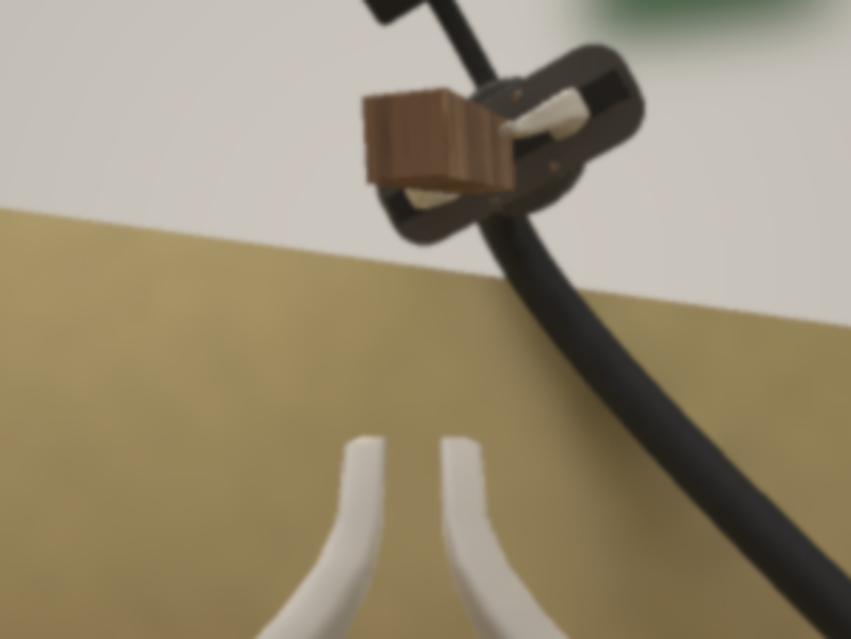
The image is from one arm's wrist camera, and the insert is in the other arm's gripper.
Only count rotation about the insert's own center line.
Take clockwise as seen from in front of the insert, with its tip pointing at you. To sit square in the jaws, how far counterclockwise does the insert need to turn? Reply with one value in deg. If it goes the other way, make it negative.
24.3

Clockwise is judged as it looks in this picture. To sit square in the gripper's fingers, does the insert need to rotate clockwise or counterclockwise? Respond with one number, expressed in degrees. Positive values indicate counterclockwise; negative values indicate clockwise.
24.3

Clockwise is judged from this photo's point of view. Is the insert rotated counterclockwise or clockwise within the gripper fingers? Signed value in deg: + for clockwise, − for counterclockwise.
24.3

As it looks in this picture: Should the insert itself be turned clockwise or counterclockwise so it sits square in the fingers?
counterclockwise
